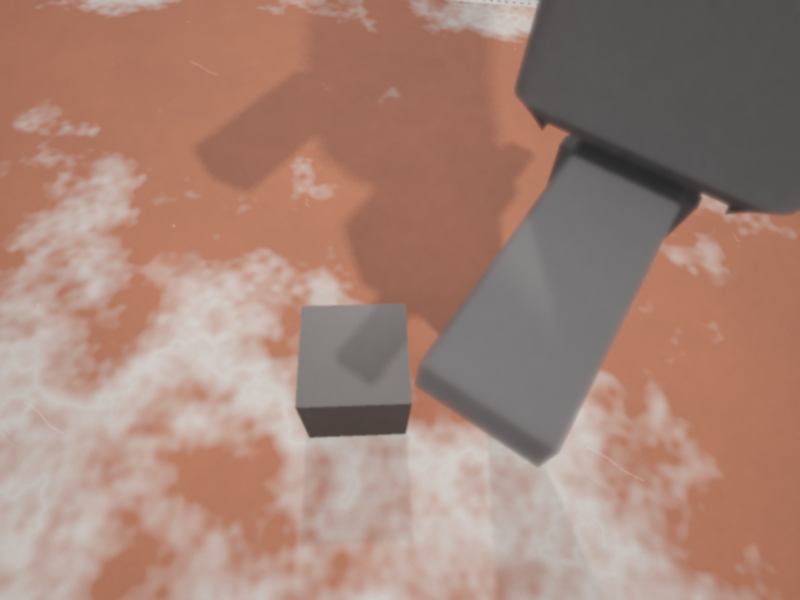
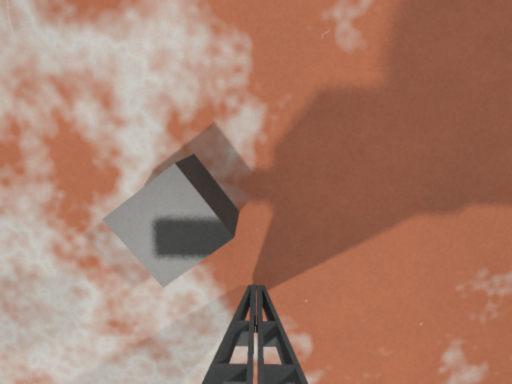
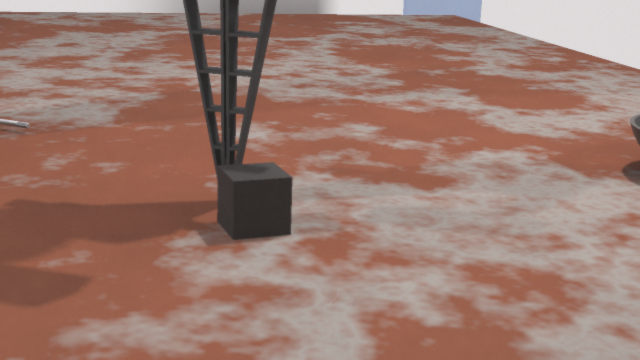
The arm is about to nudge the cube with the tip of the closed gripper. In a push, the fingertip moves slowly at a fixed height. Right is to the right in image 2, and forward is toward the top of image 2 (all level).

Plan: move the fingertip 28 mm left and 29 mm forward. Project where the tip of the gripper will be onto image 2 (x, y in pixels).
(194, 234)

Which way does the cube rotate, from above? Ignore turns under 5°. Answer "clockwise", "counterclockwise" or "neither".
clockwise
